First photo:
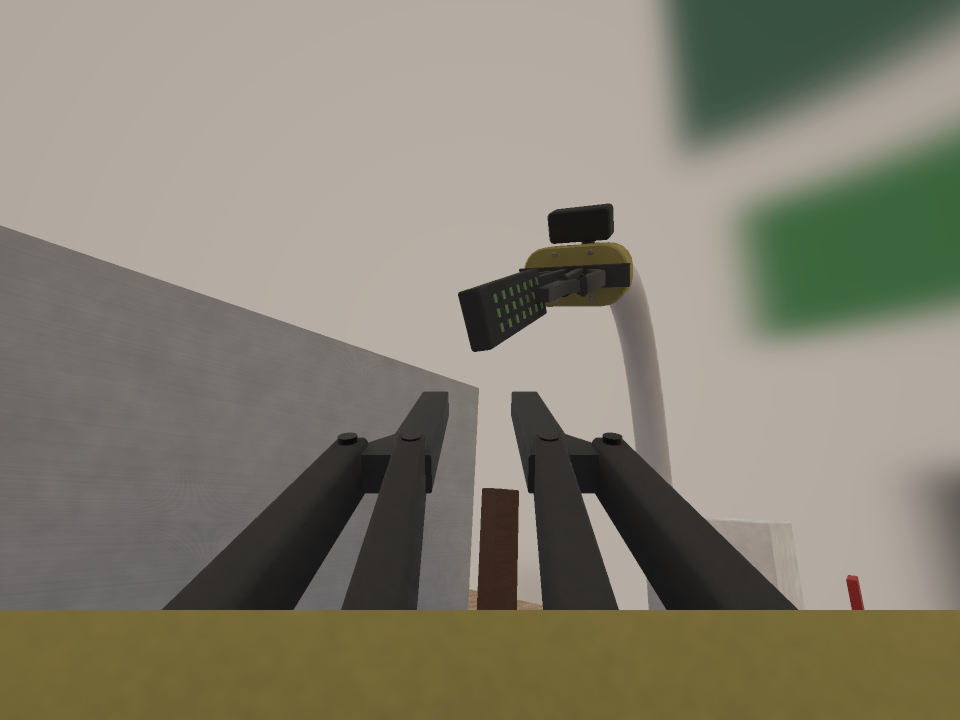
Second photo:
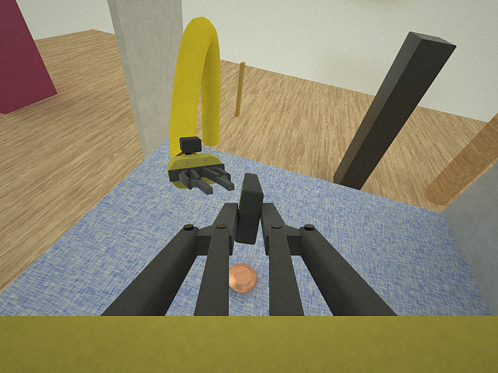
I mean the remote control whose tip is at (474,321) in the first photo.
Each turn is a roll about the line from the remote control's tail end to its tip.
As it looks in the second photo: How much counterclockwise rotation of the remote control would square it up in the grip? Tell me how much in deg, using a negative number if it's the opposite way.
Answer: 9
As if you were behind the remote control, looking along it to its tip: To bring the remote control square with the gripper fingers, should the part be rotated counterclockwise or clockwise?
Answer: counterclockwise
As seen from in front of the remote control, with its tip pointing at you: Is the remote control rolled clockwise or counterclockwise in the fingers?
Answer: counterclockwise
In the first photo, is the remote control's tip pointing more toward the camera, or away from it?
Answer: toward
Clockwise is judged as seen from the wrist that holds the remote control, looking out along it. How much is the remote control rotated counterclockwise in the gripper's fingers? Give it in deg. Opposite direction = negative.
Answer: -9
